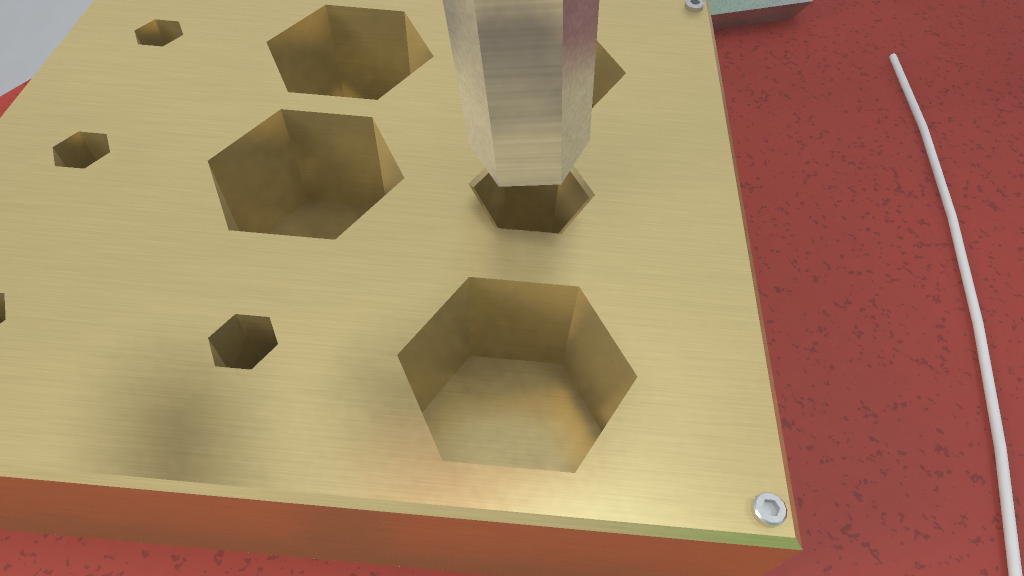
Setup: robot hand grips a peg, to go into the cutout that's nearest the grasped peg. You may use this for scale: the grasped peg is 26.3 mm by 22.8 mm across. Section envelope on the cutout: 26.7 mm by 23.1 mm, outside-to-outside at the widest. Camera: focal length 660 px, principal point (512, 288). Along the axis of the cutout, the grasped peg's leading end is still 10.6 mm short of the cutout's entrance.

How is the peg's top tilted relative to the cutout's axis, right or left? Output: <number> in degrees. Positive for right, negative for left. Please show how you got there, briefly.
Leading end at (529, 142)
30 mm back along its center line: (522, 34)
If it were straight, that would be at (540, 17)
The difference has a component of 15.3 px left
At about 5.57 px/mm, that's 15.3 / 5.57 = 2.7 mm
Its top leans asin(2.7 / 30) = 5° that way, so its leading end points right
=> -5
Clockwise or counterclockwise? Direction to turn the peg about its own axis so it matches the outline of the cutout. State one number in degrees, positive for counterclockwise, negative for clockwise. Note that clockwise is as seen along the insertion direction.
-4
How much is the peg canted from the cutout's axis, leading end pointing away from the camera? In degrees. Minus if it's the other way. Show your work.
Leading end at (529, 142)
30 mm back along its center line: (522, 34)
If it were straight, that would be at (540, 17)
The difference has a component of 15.7 px toward the camera
At about 3.25 px/mm, that's 15.7 / 3.25 = 4.8 mm
Its top leans asin(4.8 / 30) = 9° that way, so its leading end points away from the camera
=> 9
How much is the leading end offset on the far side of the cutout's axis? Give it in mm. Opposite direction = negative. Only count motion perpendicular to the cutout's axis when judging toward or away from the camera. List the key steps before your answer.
Leading end at (529, 142), cutout at (531, 189)
Gap along the axis ≈ 10.6 mm
Pushed straight in, it lands at (526, 177)
Its miss has a component of 11.5 px away from the camera
Scale that way ≈ 3.14 px/mm
Offset = 11.5 / 3.14 = 3.7 mm
=> 3.7
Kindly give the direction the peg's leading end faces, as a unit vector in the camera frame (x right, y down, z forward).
[0.06, 0.45, 0.89]
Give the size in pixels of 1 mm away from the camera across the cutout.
3.2
